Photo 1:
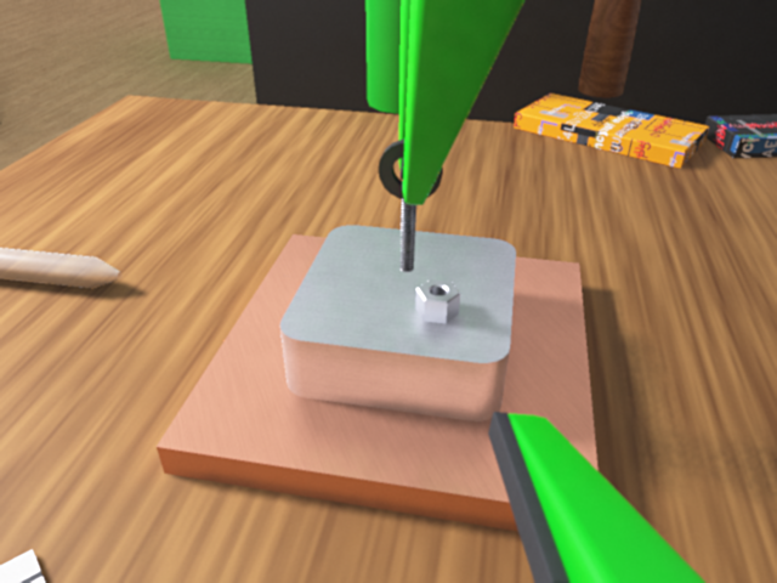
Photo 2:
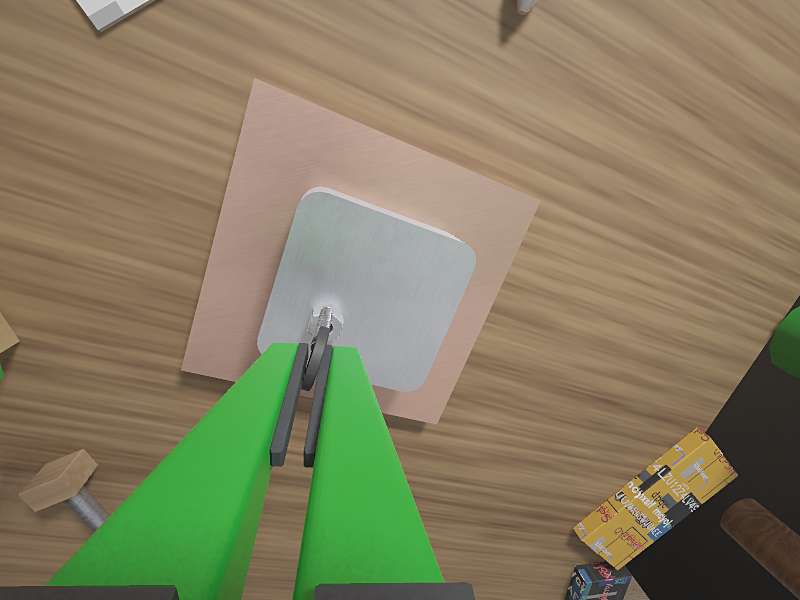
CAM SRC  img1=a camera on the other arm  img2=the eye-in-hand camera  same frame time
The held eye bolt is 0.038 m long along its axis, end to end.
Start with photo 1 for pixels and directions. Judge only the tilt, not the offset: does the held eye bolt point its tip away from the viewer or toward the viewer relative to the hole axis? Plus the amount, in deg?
away, 5.3 degrees
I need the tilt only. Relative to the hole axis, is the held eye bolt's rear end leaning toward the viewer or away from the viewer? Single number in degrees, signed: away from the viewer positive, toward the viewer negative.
-5.3
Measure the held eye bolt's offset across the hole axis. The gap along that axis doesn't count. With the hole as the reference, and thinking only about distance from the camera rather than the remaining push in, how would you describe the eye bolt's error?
Closer to the camera than the target
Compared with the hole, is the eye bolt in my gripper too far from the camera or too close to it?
It's too close to the camera.
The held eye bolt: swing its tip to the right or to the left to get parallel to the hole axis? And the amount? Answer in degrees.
right, 0.8 degrees
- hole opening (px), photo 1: [438, 290]
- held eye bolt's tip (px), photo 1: [406, 268]
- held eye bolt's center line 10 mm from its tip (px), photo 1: [407, 238]
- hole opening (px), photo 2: [325, 328]
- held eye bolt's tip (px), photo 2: [326, 311]
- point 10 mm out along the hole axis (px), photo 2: [325, 341]
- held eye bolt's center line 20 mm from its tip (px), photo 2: [319, 339]
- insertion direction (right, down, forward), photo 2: [-0.18, -0.33, 0.93]
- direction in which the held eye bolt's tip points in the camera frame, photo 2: [-0.09, -0.32, 0.94]
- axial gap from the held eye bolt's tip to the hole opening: 8 mm
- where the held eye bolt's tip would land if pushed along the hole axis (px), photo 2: [326, 303]
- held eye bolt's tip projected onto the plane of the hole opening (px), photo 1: [406, 291]
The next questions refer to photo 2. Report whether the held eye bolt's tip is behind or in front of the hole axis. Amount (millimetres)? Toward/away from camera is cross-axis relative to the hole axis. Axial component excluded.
in front, 9 mm
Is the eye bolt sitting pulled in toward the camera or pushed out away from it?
Pulled in toward the camera, 9 mm.
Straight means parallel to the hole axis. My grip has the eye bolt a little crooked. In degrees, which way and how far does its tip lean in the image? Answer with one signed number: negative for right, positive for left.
-5.4°
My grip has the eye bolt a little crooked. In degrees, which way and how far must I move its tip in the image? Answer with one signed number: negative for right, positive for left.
5.4°
